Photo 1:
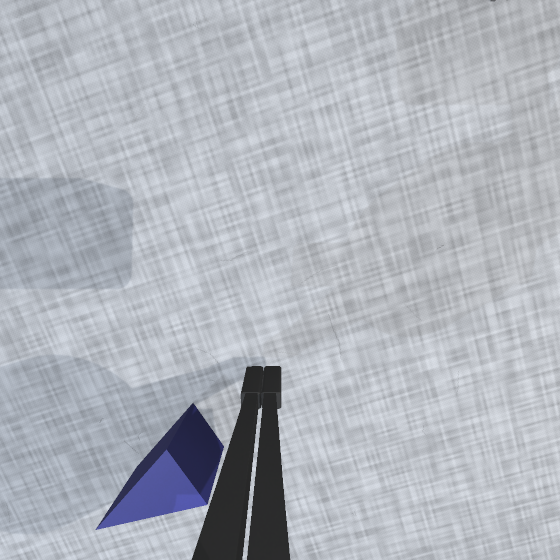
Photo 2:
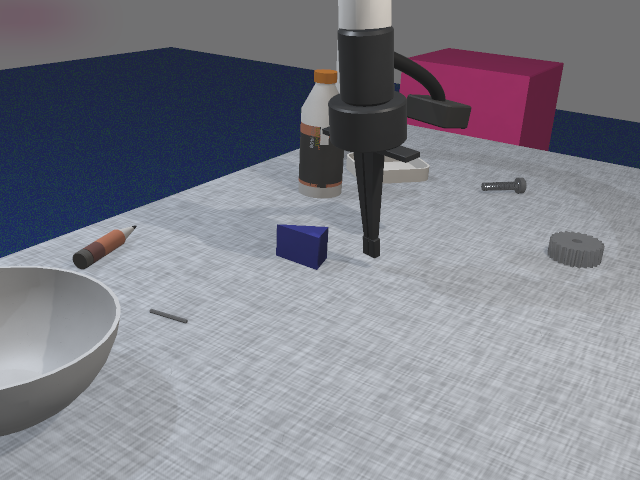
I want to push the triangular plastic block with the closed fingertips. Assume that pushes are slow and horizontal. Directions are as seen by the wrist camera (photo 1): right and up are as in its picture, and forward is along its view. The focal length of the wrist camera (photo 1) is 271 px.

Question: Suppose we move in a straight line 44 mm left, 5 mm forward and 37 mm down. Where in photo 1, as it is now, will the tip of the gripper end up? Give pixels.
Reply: (183, 439)

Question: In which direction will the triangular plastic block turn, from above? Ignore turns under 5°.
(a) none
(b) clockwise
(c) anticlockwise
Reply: c

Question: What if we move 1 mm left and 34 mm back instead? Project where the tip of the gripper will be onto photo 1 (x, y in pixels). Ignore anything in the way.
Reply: (257, 403)

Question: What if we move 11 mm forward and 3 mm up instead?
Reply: (265, 361)

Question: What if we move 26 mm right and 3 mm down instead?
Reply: (314, 378)

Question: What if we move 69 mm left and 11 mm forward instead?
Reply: (141, 366)
